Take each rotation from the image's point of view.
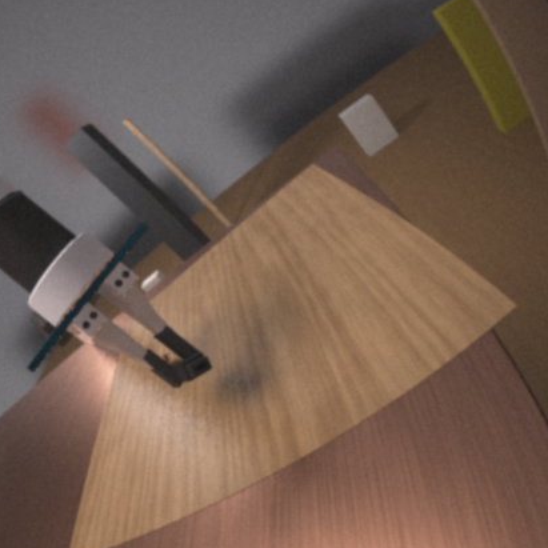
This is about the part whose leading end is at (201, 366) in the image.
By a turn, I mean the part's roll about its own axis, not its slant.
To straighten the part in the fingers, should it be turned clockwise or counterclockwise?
Counterclockwise
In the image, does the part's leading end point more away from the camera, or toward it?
Toward
